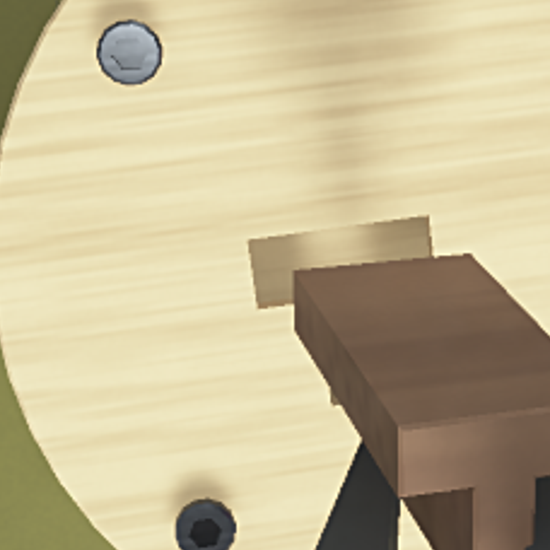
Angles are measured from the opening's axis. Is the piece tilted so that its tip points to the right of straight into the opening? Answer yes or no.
no
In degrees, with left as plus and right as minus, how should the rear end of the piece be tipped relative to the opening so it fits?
+9°
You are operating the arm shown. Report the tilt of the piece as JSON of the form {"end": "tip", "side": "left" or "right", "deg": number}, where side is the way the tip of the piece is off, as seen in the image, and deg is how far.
{"end": "tip", "side": "left", "deg": 9}
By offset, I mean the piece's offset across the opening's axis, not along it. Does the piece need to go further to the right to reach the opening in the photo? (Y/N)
N
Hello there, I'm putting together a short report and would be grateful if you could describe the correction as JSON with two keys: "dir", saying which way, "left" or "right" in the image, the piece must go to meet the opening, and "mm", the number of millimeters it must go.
{"dir": "left", "mm": 2.0}
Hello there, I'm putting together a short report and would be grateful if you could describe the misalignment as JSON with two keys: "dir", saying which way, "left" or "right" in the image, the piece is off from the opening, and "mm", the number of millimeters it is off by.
{"dir": "right", "mm": 2.0}
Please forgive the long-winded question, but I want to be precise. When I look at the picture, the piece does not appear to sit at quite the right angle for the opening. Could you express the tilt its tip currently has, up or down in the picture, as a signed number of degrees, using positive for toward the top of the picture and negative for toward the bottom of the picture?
+9°
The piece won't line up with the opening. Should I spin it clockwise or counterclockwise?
Spin it 5° counterclockwise.
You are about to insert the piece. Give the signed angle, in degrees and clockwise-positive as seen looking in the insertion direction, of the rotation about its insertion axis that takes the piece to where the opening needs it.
-5°
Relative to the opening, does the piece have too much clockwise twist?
Yes.
